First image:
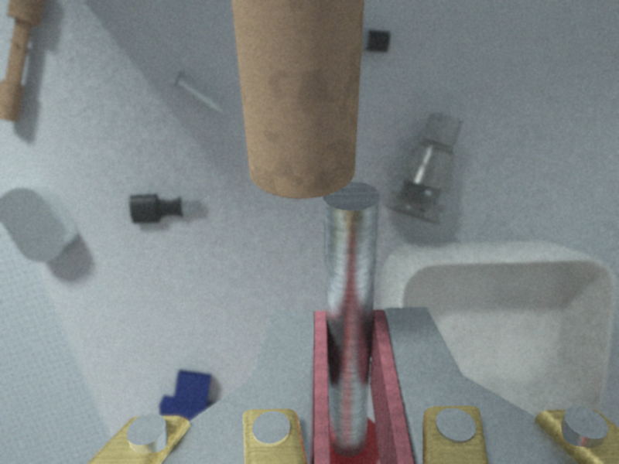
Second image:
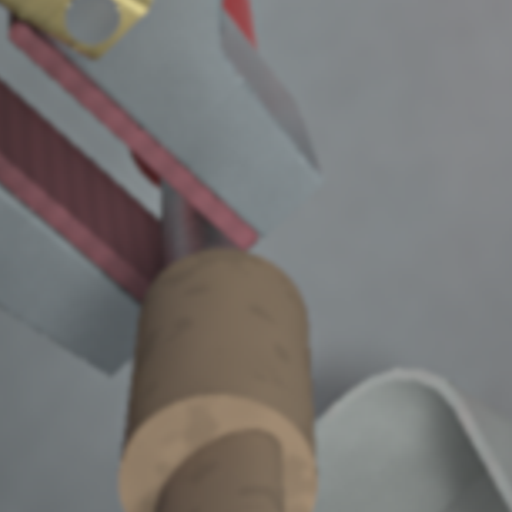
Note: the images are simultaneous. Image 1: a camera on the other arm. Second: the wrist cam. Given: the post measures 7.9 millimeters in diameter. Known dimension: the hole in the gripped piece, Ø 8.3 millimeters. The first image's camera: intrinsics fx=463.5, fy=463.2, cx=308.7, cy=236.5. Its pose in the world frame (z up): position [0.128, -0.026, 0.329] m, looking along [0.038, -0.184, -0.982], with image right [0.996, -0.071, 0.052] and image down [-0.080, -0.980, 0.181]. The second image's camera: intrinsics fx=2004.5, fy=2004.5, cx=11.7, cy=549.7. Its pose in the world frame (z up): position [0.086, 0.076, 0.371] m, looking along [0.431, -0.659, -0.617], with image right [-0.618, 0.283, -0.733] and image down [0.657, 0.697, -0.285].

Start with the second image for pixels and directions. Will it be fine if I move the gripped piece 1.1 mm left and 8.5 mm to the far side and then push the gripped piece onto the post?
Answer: No. Swing the gripped piece's tail end 2 degrees right, pivoting on its leading end. Then make that move, and slide it straight on.
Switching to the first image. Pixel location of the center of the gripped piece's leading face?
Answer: (302,171)
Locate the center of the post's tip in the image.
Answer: (351,195)
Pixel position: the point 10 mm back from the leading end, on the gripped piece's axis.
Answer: (300,90)
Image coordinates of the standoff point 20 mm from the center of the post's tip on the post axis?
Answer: (353,44)
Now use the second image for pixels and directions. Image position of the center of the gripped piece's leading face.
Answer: (222,327)
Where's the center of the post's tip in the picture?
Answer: (212,389)
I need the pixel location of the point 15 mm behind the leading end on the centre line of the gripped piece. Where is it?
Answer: (219,417)
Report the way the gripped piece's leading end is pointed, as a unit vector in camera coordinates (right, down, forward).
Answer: [0.10, -0.51, 0.86]
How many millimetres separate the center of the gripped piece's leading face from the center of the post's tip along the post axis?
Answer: 7.0 mm
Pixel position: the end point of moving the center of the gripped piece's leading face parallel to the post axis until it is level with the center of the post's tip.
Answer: (220,289)
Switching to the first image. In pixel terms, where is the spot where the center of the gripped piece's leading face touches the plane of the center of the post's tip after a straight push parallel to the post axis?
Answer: (305,219)
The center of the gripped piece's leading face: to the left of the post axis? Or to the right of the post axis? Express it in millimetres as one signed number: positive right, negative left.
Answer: -6.2
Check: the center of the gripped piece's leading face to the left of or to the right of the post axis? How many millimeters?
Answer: Left, 6.2 mm
